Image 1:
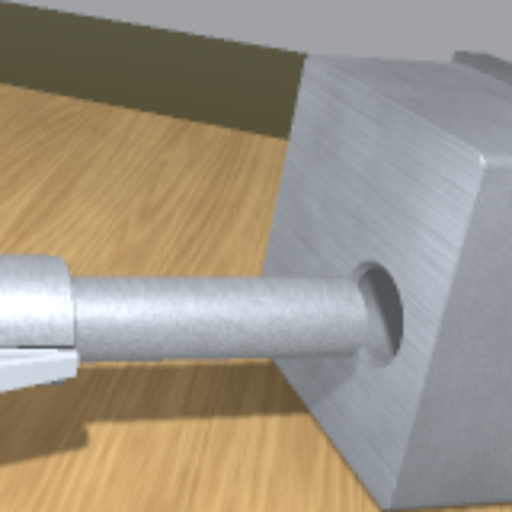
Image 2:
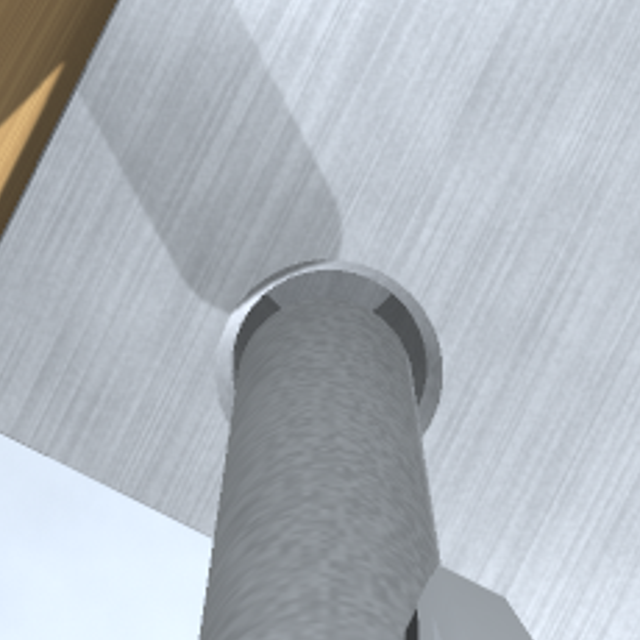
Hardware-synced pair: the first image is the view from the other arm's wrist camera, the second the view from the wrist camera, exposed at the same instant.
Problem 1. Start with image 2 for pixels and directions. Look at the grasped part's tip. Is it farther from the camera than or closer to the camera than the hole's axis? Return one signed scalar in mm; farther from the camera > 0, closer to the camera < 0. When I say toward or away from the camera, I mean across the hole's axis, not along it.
-1.4

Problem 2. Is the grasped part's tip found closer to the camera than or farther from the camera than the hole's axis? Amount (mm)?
closer, 1.4 mm

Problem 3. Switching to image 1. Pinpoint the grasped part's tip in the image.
[345, 315]

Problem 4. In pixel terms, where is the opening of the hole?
[372, 313]

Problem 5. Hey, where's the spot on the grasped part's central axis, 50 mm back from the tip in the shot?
[176, 317]

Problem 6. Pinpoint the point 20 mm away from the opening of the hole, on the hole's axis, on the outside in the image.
[307, 314]

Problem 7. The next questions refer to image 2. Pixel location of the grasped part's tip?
[324, 384]

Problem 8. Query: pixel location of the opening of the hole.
[329, 372]

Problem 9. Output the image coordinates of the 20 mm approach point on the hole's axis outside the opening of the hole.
[329, 439]

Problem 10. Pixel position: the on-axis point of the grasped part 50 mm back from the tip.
[325, 602]

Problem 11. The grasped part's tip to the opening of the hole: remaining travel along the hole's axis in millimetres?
7.6 mm

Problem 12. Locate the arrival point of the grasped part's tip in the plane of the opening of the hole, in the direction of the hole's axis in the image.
[325, 361]

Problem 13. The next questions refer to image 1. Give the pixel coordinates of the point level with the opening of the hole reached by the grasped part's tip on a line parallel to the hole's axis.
[369, 315]

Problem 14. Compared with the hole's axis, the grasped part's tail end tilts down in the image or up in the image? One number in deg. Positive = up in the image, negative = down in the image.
0
